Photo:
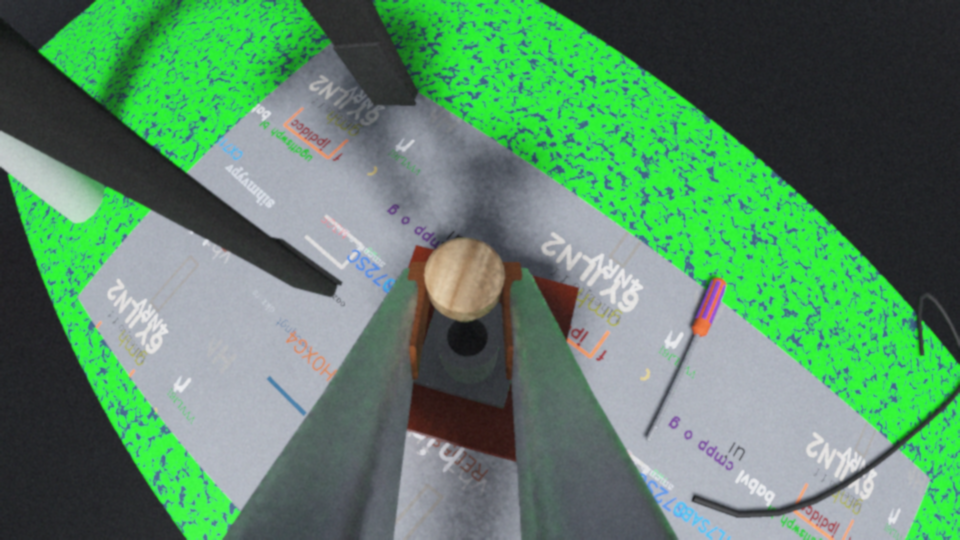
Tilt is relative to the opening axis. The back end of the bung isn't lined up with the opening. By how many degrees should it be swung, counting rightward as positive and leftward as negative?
-2°
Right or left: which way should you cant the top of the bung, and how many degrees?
Left, 2 degrees
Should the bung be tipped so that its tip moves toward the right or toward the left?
Its tip should move toward the right.
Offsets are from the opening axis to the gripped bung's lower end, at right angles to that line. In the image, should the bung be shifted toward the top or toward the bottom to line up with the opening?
Toward the bottom
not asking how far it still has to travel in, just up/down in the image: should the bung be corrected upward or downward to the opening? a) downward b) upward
a
